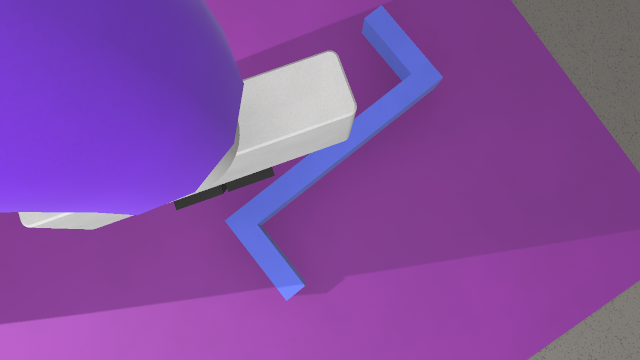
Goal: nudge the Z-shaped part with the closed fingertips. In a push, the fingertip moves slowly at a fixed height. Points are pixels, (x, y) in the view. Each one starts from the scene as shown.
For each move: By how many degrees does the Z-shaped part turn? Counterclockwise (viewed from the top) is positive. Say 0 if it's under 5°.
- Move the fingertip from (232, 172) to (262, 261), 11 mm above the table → 19
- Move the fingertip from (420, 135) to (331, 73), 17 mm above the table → 29
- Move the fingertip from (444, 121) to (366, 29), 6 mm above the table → 31
